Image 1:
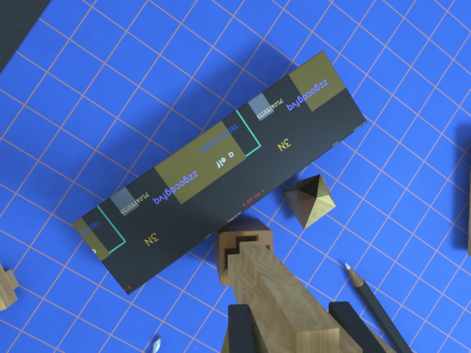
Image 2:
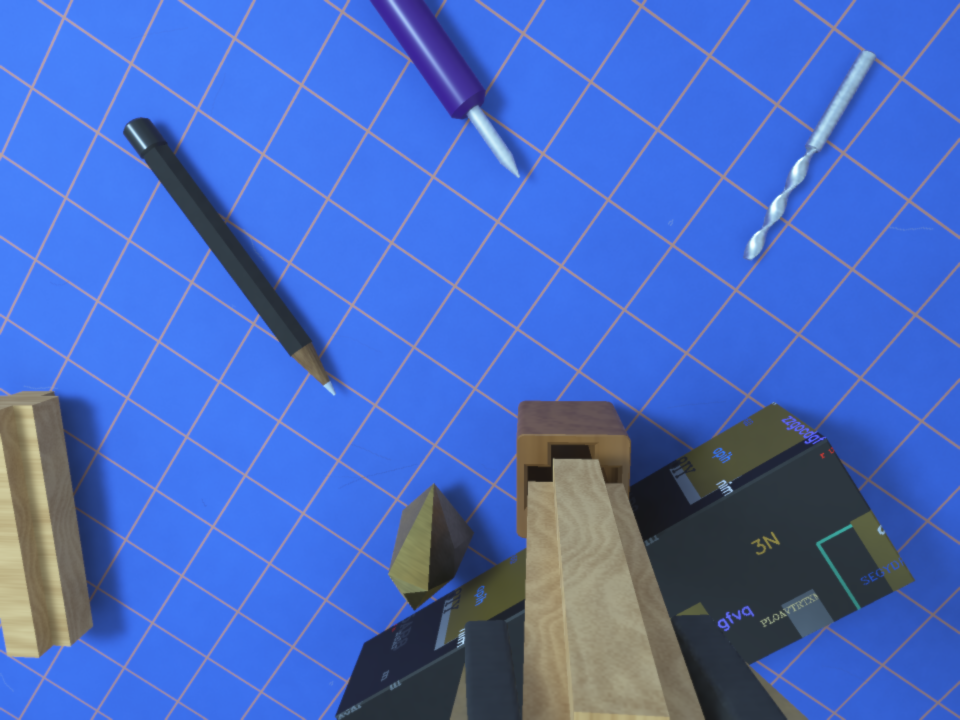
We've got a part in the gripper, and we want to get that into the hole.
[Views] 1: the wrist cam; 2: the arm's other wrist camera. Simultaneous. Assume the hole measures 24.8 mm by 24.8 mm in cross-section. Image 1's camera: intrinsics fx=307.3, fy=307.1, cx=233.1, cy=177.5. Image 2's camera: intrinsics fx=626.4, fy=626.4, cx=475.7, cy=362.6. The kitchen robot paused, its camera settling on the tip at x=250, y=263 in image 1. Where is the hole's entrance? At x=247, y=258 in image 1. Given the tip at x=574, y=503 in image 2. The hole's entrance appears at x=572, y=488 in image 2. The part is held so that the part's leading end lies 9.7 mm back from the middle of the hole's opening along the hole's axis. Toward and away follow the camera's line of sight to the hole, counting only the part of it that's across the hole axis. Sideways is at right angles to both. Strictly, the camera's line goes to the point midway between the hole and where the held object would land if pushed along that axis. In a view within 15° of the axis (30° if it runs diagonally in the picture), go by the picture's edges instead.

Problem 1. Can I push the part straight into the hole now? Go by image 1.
Yes. It's lined up and straight, so guide it straight in.
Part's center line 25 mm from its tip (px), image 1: x=261, y=282
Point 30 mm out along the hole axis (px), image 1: x=258, y=278
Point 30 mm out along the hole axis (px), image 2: x=581, y=540
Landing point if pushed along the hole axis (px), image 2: x=572, y=488
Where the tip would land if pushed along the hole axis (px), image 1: x=247, y=258
